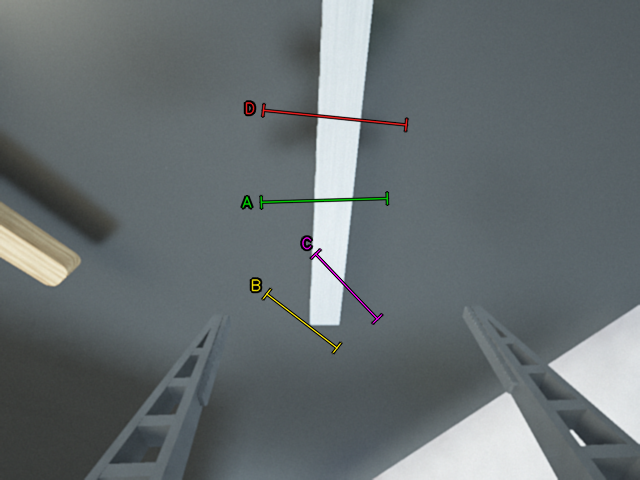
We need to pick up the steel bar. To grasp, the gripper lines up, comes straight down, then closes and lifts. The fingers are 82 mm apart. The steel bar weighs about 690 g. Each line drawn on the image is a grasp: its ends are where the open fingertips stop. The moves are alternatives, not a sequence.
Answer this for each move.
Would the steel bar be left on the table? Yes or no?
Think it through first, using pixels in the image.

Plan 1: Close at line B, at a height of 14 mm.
Open fingertips: (266, 294) and (336, 347)
Way in: clear.
Between the pads: nothing. They close 4 mm to the side of it.
Answer: Yes

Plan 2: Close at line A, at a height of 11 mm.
Open fingertips: (261, 202) and (387, 198)
Way in: clear.
The fingers overlap it by 8 mm from their tips.
Width at the pads: 22 mm
Once gripped, the pads press on it head-on.
Weight: about 690 g
Center of mass: (332, 197), 1 mm horizontally from the middle of where it's gripped
The pads can hold that.
Answer: No
